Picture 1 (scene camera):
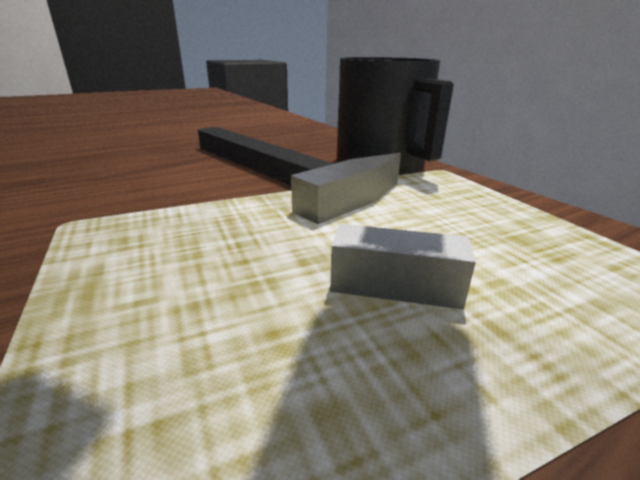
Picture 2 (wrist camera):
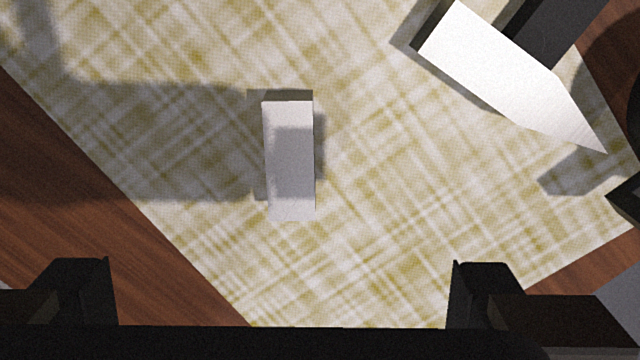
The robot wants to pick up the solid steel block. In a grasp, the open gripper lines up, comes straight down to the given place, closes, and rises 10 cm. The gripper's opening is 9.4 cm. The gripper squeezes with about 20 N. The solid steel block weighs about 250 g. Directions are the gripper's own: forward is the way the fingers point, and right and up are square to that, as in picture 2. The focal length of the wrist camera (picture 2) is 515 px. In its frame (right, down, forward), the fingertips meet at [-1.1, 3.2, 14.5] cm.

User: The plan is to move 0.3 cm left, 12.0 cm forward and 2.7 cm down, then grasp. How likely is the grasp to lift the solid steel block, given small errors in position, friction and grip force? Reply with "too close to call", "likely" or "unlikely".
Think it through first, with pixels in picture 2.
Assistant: Open fingertips: [201, 203] and [383, 205]
Their height above the table: 0.6 cm
Way in: clear.
The fingers overlap it by 1.9 cm from their tips.
Width at the pads: 2.2 cm
Once gripped, the pads press on it head-on.
Weight: about 250 g
Center of mass: [291, 155], 2.6 cm horizontally from the middle of where it's gripped
The pads can hold that.
Answer: likely
